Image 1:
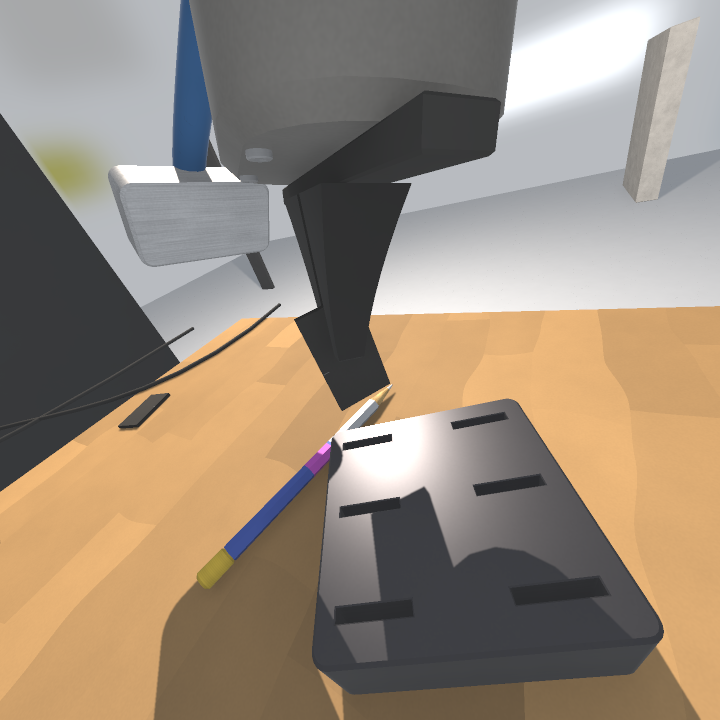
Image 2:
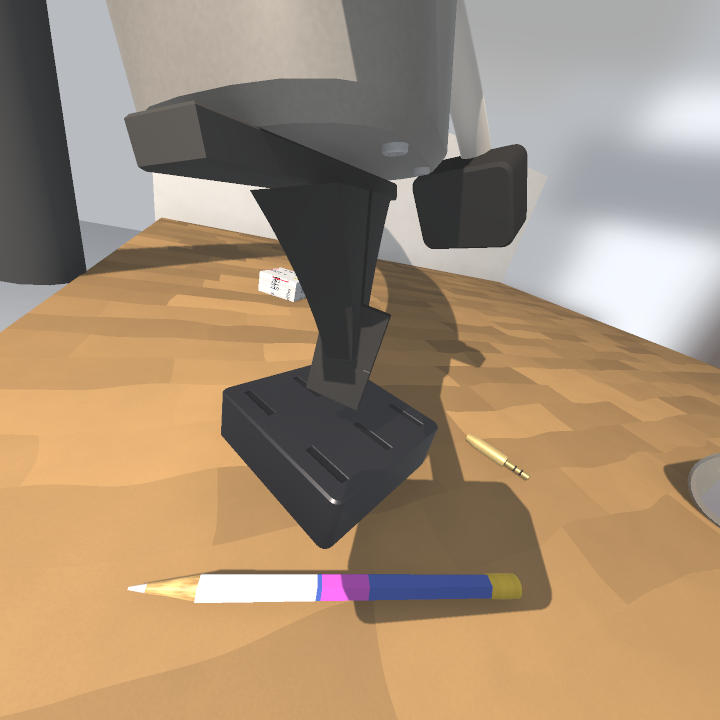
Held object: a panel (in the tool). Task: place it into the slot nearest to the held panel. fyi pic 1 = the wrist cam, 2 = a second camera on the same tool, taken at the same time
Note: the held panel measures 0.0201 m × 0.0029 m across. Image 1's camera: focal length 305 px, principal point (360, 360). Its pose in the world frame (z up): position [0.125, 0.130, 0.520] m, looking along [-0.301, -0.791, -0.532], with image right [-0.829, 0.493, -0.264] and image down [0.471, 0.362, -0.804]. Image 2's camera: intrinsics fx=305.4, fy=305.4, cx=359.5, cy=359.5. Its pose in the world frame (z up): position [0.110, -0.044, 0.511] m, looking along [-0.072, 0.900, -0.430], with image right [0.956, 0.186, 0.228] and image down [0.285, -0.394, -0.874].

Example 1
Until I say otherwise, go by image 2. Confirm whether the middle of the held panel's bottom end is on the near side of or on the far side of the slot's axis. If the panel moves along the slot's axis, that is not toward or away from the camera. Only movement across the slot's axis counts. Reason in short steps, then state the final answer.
Image 2: lower end at (332, 397), slot at (326, 463)
Image 1: lower end at (365, 395), slot at (367, 442)
Let g be the gap along the axis, d the offset away from image 2's camera, and s the offset to the right in image 2
s ≈ -3.5 mm
In image 2 it looks 22.4 mm out along the axis: 0.71 g + 0.71 d + 0.01 s = 22.4
In image 1 it looks 15.4 mm out along the axis: 0.68 g - 0.67 d - 0.29 s = 15.4
Solving: g = 26.3 mm, d = 5.3 mm
Final answer: Far side
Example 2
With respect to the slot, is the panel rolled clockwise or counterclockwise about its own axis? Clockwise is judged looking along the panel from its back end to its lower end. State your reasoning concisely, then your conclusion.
Across its lower end, its midline runs from (307, 386) to (357, 408)
Matched to the slot, that would run from (314, 381) to (351, 413)
So it's rolled about 23° counterclockwise
Final answer: Counterclockwise
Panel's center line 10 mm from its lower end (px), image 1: (355, 374)
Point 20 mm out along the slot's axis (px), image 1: (353, 407)
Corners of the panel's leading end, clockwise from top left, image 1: (339, 407), (387, 380), (390, 383), (342, 411)
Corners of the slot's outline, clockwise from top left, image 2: (305, 449), (312, 445), (348, 478), (341, 483)
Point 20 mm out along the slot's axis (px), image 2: (336, 422)
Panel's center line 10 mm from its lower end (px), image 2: (338, 374)
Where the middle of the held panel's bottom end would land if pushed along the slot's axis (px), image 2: (319, 451)
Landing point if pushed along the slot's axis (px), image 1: (381, 443)
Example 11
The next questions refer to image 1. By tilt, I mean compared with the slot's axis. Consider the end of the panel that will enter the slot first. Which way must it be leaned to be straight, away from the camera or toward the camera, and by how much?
Away from the camera, 3°
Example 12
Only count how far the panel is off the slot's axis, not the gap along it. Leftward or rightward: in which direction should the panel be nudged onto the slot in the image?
Leftward
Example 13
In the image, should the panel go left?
Yes
